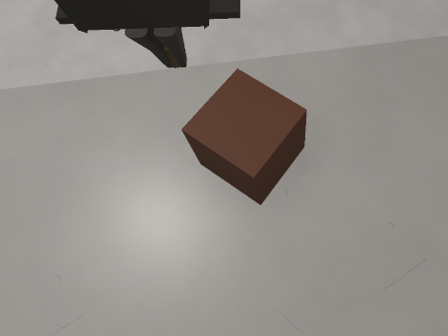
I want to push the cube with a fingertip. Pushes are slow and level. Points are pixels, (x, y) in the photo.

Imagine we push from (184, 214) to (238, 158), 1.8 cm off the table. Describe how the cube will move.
It slides along with almost no turn.
